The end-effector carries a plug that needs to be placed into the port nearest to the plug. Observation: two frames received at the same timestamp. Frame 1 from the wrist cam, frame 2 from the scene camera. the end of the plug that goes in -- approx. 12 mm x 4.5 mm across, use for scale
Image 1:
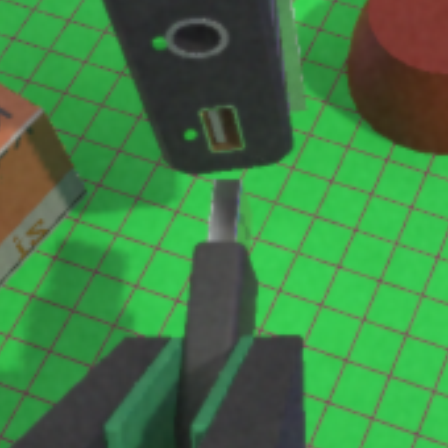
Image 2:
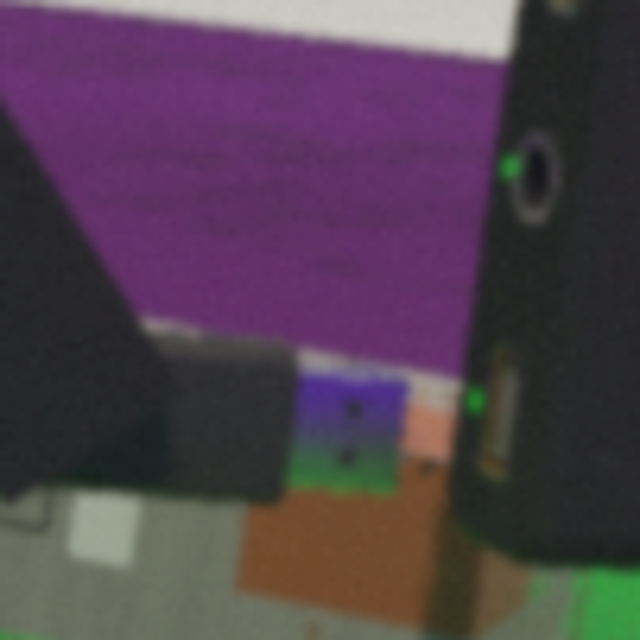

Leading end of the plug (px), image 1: (233, 196)
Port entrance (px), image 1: (222, 129)
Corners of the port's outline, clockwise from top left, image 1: (200, 110), (232, 106), (242, 148), (213, 151)
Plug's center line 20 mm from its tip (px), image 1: (223, 309)
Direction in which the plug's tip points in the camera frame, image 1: [-0.01, -0.88, 0.47]
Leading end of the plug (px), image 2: (398, 432)
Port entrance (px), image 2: (500, 412)
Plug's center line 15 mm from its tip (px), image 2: (255, 421)
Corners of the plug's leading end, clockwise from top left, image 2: (399, 370), (412, 379), (397, 495), (384, 485)
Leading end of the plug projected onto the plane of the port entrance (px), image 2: (499, 438)
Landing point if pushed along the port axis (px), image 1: (228, 137)
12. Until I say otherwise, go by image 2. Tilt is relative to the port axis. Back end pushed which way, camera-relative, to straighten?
Toward the camera.
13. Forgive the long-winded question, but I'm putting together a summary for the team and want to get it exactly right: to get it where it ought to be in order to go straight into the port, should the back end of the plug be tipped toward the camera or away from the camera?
Toward
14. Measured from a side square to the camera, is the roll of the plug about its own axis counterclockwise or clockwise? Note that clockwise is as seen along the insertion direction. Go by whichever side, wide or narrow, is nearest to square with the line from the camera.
Clockwise
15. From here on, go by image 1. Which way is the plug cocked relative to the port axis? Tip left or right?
Right
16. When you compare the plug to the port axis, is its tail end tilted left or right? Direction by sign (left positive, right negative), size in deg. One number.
9.0
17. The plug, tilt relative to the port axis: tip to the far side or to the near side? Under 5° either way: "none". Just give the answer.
none
